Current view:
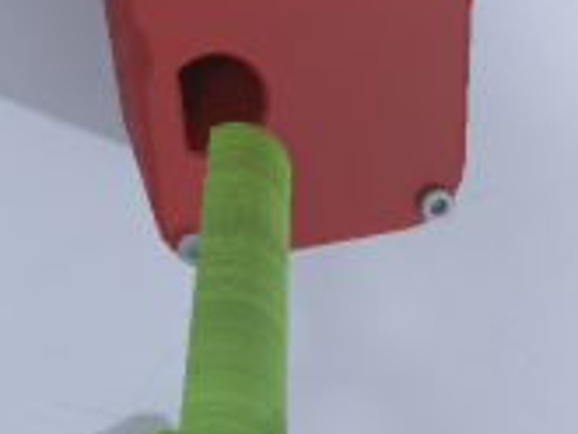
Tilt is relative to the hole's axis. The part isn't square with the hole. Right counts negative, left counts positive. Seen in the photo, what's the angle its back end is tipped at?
13.3°

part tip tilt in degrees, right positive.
13.3

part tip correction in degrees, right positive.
-13.3

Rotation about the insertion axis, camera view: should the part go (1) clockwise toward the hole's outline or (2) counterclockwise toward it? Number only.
2
